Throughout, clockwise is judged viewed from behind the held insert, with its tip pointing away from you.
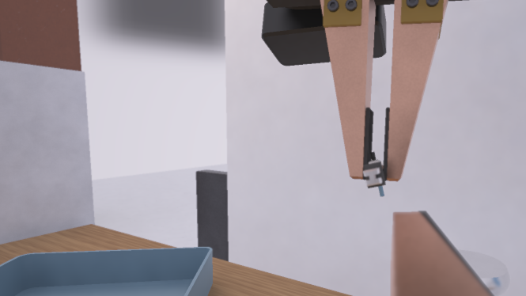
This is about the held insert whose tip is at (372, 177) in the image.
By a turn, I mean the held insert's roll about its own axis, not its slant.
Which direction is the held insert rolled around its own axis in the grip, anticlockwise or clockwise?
clockwise
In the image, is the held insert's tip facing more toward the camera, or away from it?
toward
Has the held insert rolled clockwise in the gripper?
yes
